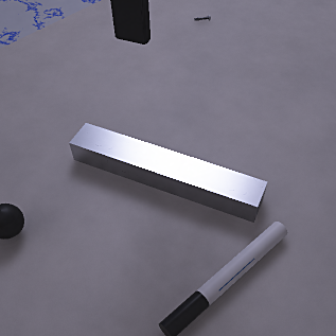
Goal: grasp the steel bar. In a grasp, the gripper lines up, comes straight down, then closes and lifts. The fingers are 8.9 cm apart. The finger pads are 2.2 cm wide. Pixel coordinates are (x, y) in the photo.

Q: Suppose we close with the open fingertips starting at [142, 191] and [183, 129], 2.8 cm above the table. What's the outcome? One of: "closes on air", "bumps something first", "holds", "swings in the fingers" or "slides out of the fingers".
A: closes on air
